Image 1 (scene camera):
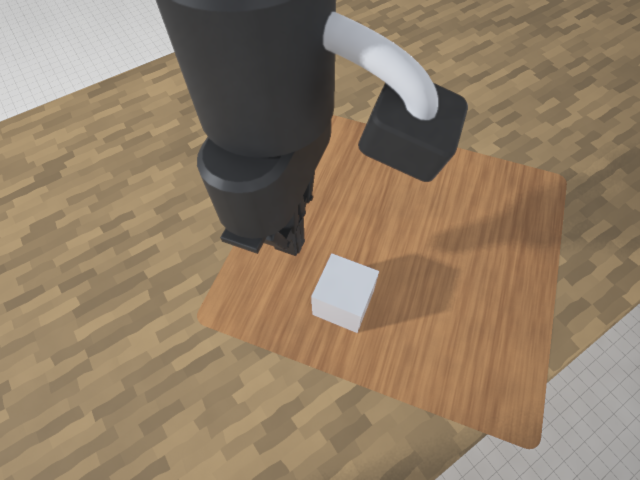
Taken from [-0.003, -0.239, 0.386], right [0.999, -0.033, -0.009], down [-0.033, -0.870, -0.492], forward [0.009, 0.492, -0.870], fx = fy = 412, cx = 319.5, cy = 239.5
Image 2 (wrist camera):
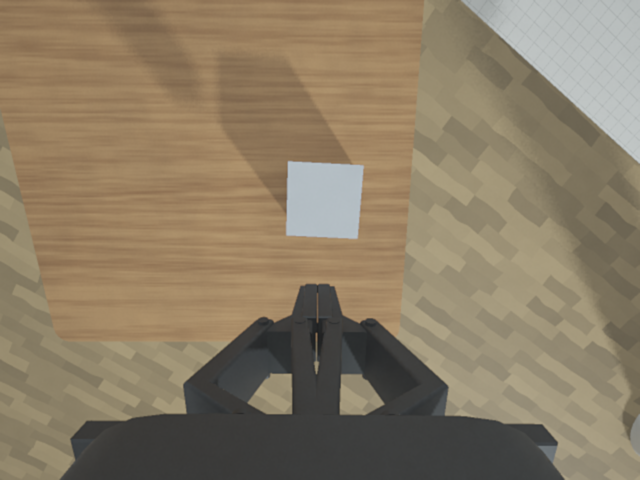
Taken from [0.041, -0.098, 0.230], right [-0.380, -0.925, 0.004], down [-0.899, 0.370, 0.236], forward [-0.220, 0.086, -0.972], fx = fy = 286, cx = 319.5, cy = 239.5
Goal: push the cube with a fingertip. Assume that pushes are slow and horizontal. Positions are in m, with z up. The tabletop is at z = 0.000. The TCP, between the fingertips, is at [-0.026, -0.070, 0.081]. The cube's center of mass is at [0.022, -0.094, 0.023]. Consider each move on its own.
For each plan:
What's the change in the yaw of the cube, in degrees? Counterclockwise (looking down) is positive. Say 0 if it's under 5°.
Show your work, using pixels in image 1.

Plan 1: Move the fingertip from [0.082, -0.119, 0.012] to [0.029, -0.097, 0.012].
Center of mass: [344, 293]
Path: [410, 321] to [352, 301]
The line of the push goes through the center of mass.
That leaves almost no lever to turn it.
Answer: 0

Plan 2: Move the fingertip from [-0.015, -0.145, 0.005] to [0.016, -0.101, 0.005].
Center of mass: [344, 293]
Path: [307, 354] to [338, 308]
The line of the push goes through the center of mass.
That leaves almost no lever to turn it.
Answer: 0

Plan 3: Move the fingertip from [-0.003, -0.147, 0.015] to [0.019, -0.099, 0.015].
Center of mass: [344, 293]
Path: [319, 353] to [341, 302]
The line of the push goes through the center of mass.
That leaves almost no lever to turn it.
Answer: 0

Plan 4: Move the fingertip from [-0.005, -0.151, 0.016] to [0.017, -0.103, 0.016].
Center of mass: [344, 293]
Path: [317, 358] to [340, 305]
The line of the push goes through the center of mass.
That leaves almost no lever to turn it.
Answer: 0

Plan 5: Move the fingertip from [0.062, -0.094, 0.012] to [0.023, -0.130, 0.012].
Center of mass: [344, 293]
Path: [386, 296] to [348, 335]
Looking along the push, its line passes 0.028 m left of the center of mass.
Pushing on the left turns it clockwise.
Answer: -16

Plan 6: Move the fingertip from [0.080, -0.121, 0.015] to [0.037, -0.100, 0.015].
Center of mass: [344, 293]
Path: [408, 322] to [360, 303]
The line of the push goes through the center of mass.
That leaves almost no lever to turn it.
Answer: 0

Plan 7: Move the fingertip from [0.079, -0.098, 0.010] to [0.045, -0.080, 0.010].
Center of mass: [344, 293]
Path: [403, 301] to [366, 284]
Looking along the push, its line passes 0.023 m right of the center of mass.
Pushing on the right turns it counterclockwise.
Answer: 20

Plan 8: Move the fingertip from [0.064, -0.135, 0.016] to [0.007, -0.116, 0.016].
Center of mass: [344, 293]
Path: [393, 337] to [329, 319]
Looking along the push, its line passes 0.026 m left of the center of mass.
Pushing on the left turns it clockwise.
Answer: -50
